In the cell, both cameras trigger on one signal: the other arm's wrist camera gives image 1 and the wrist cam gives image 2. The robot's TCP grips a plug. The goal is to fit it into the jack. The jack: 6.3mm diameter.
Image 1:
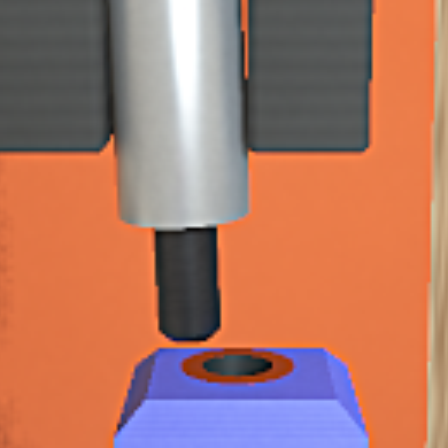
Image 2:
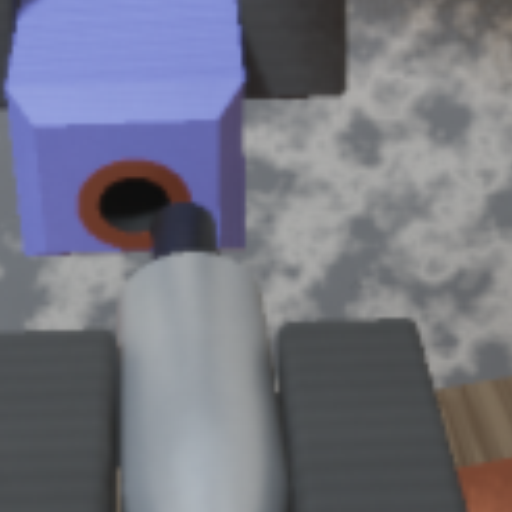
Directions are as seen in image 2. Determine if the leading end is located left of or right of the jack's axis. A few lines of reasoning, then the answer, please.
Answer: Leading end at (182, 222), jack at (134, 205)
Gap along the axis ≈ 2.7 mm
Pushed straight in, it lands at (182, 201)
Its miss has a component of 47.9 px right
Scale that way ≈ 11.66 px/mm
Offset = 47.9 / 11.66 = 4.1 mm
=> right
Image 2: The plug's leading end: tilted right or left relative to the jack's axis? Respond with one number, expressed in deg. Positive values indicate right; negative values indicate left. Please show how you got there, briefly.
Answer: Leading end at (182, 222)
20 mm back along its center line: (197, 397)
If it were straight, that would be at (187, 407)
The difference has a component of 10.1 px right
At about 14.1 px/mm, that's 10.1 / 14.1 = 0.7 mm
Its rear end leans asin(0.7 / 20) = 2° that way, so its leading end points left
=> -2
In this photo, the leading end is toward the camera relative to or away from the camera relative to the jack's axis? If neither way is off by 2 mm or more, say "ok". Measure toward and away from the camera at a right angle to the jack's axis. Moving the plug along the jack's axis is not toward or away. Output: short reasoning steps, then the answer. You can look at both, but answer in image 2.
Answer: Image 2: leading end at (182, 222), jack at (134, 205)
Image 1: leading end at (190, 336), jack at (237, 365)
Let g be the gap along the axis, d the offset away from image 2's camera, and s the offset to the right in image 2
s ≈ 4.1 mm
In image 2 it looks 1.4 mm out along the axis: 0.64 g + 0.77 d - 0.02 s = 1.4
In image 1 it looks 2.5 mm out along the axis: 0.95 g + 0.31 d + 0.01 s = 2.5
Solving: g = 2.7 mm, d = -0.3 mm
=> ok
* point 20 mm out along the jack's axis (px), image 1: (237, 138)
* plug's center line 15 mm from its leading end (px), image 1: (182, 166)
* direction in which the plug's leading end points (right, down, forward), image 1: [0.04, 0.99, 0.16]
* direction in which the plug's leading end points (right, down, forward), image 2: [-0.06, -0.42, 0.91]
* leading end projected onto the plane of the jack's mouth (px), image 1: (190, 366)
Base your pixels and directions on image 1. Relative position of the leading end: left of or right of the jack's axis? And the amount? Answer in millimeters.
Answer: 4.1 mm left
